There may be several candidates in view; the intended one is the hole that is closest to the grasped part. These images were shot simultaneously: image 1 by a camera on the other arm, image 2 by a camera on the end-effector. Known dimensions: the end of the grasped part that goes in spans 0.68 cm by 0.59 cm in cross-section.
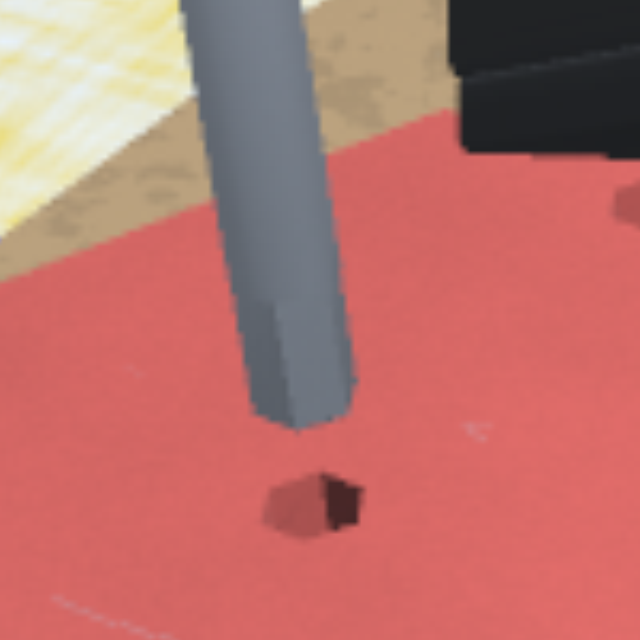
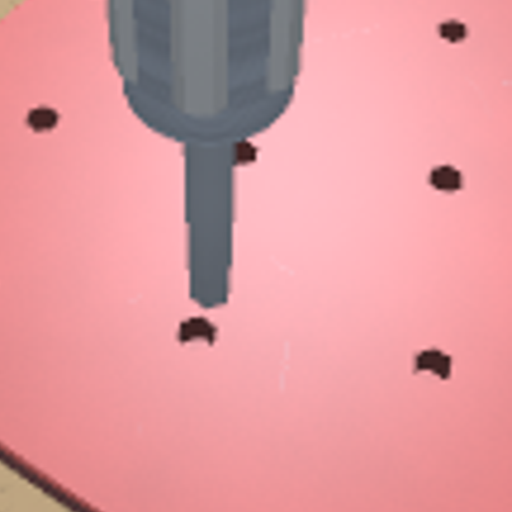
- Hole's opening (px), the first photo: (312, 506)
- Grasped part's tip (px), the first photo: (306, 402)
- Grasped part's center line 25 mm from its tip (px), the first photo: (249, 57)
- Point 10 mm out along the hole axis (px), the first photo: (294, 382)
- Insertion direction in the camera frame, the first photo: [0.02, 0.78, 0.62]
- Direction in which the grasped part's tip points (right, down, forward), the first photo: [0.03, 0.79, 0.61]
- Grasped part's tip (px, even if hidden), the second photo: (210, 292)
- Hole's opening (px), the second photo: (197, 333)
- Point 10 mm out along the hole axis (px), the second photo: (196, 304)
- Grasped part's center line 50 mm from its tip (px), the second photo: (209, 98)
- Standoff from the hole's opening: 10.5 mm
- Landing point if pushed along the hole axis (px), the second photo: (209, 323)
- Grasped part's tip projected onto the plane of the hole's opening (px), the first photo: (325, 532)

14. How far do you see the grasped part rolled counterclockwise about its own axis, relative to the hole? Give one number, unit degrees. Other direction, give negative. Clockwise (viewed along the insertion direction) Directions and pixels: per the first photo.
-2

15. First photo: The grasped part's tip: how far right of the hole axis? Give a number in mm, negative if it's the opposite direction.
0.6

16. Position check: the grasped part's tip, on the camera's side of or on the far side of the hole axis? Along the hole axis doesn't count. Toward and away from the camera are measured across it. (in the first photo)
Camera's side
